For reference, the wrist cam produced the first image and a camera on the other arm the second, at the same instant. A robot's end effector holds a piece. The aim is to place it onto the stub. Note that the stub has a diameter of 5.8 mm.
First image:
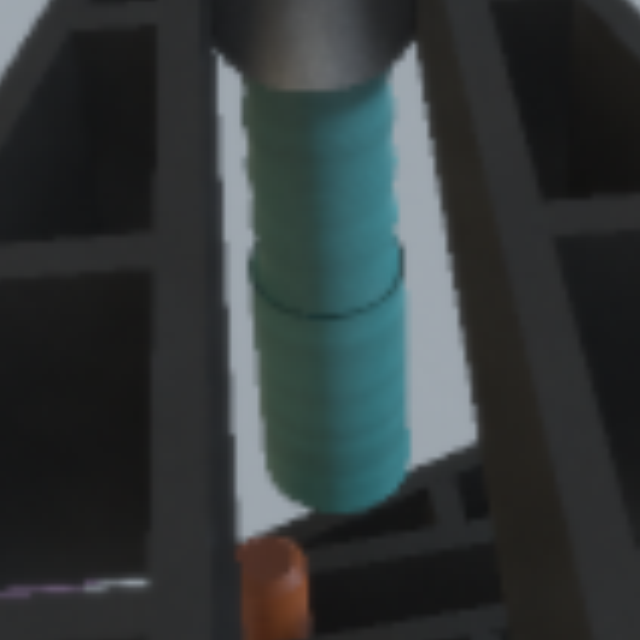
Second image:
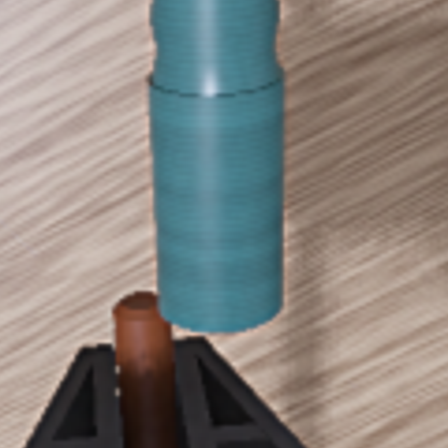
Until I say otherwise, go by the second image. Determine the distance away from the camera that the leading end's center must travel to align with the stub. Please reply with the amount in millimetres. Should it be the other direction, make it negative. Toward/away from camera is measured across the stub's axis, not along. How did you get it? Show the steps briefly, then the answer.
The second image: leading end at (220, 306), stub at (141, 300)
The first image: leading end at (337, 456), stub at (266, 559)
Let g be the gap along the axis, d the offset away from the second image's camera, and s the offset to the right in the second image
s ≈ 7.5 mm
In the second image it looks -1.0 mm out along the axis: 0.9 g + 0.44 d - 0.02 s = -1.0
In the first image it looks 6.3 mm across the axis (right is positive): -1.0 d = 6.3
Solving: g = 2.1 mm, d = -6.3 mm
Final answer: +6.3

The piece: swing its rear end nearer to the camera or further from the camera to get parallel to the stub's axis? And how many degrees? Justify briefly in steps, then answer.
If it were straight, the piece would be seen about 64° from end-on
It's seen about 63° from end-on
Its rear end leans 64 - 63 = 1° nearer to the camera, so its leading end points further from the camera
Final answer: further, 1°

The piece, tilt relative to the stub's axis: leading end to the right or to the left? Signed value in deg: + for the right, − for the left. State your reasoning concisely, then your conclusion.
Leading end at (220, 306)
20 mm back along its center line: (216, 91)
If it were straight, that would be at (215, 91)
The difference has a component of 0.4 px to the right
At about 12.03 px/mm, that's 0.4 / 12.03 = 0.0 mm
Its rear end leans asin(0.0 / 20) = 0° that way
Final answer: 0
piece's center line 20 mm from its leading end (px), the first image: (327, 275)
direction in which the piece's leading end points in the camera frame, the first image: [0.06, 0.81, 0.58]
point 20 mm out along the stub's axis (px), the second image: (128, 98)
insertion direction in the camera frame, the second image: [0.06, 0.85, 0.52]
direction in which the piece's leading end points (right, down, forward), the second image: [0.06, 0.85, 0.52]
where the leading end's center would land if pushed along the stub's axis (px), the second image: (221, 326)
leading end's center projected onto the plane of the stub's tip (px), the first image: (338, 473)
